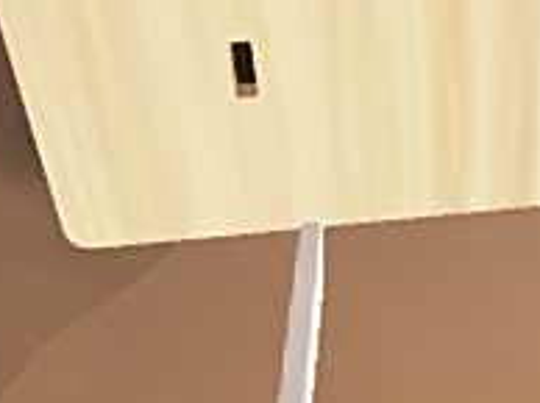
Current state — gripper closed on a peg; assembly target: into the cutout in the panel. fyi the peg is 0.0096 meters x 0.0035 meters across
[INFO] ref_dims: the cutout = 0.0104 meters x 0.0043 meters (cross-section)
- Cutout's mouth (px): (243, 70)
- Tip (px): (312, 249)
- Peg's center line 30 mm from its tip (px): (297, 383)
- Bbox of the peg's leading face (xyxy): [300, 222, 323, 275]
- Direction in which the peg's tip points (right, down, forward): [0.09, -0.70, 0.71]
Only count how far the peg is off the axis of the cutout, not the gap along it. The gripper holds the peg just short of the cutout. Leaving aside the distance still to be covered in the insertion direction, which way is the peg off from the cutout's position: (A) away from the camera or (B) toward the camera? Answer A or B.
A
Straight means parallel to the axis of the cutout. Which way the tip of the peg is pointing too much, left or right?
It points too much to the right.
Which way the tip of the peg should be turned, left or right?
It should be turned to the left.
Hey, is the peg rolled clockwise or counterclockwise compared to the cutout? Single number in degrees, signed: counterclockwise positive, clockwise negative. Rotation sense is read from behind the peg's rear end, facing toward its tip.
-6
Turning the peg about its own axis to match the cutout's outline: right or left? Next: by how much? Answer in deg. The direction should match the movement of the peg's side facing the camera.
Left, 6°
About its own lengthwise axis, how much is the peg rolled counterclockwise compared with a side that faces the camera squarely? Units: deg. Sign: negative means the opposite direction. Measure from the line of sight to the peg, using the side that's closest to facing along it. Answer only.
5
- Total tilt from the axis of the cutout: 4°
